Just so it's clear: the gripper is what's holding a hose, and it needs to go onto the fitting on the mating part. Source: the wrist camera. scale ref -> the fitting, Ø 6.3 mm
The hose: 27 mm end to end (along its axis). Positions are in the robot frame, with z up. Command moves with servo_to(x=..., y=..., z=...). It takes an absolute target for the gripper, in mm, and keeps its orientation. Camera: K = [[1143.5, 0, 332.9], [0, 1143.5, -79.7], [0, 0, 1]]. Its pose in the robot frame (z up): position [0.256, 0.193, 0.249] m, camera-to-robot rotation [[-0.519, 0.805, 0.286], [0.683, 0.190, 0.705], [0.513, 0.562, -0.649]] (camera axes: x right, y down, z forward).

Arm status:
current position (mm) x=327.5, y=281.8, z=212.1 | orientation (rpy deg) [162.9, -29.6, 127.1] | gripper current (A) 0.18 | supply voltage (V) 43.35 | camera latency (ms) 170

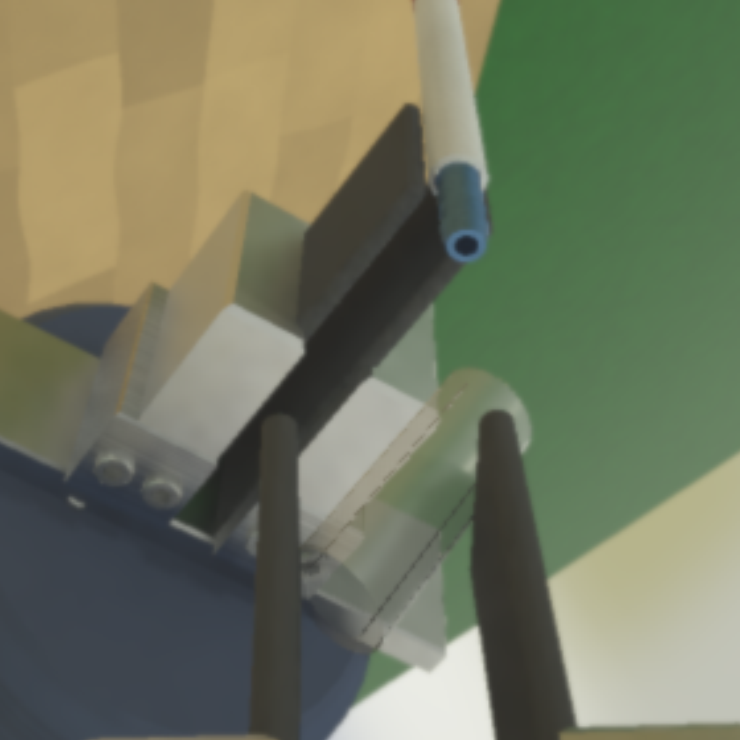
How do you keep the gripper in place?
servo_to(x=327.5, y=281.8, z=212.1)
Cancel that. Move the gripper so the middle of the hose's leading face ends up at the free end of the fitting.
servo_to(x=326.5, y=298.1, z=190.6)
